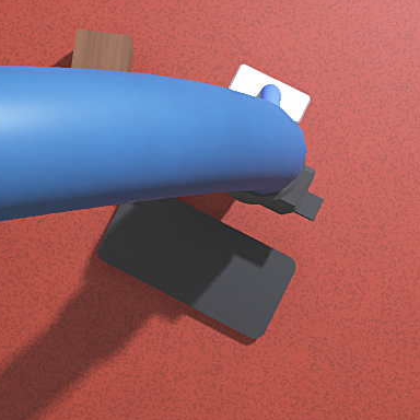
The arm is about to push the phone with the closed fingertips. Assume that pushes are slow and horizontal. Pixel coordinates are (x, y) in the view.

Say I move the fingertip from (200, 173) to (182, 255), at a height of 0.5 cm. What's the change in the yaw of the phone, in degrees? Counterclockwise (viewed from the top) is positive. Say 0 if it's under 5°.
10
